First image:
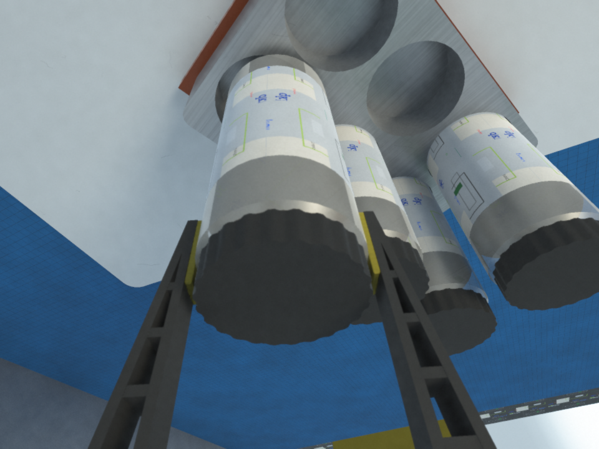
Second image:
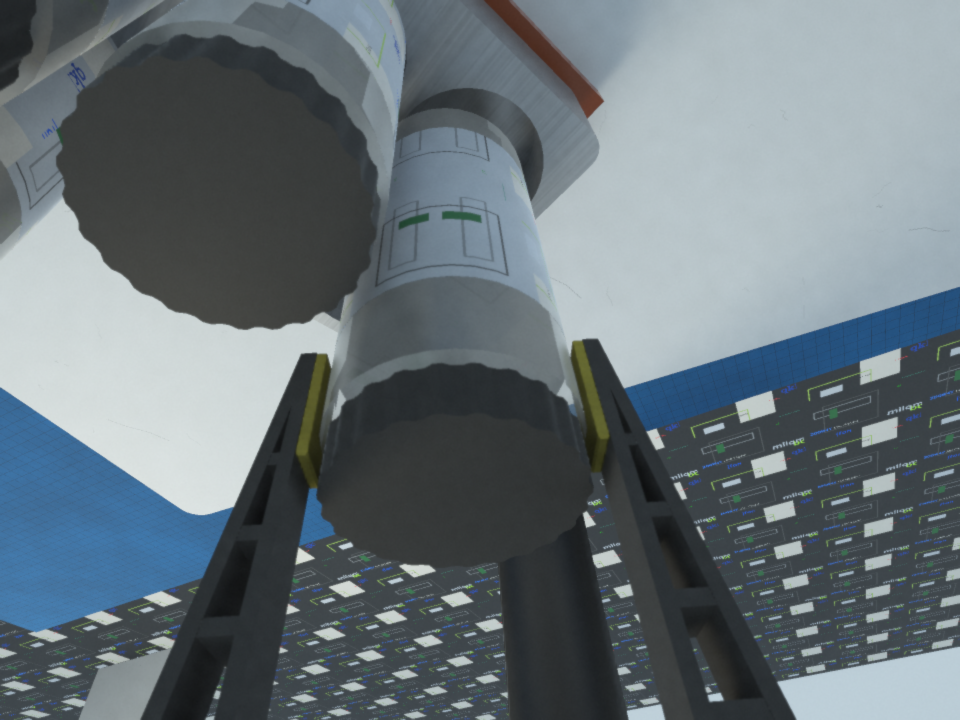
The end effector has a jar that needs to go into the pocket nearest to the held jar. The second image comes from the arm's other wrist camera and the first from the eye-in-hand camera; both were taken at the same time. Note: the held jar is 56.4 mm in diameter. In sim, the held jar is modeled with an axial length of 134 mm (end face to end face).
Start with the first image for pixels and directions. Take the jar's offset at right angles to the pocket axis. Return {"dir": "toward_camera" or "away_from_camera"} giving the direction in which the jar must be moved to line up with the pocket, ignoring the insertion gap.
{"dir": "away_from_camera"}
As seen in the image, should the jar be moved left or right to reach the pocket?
Left
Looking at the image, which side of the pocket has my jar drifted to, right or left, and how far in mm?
Right, 7.8 mm
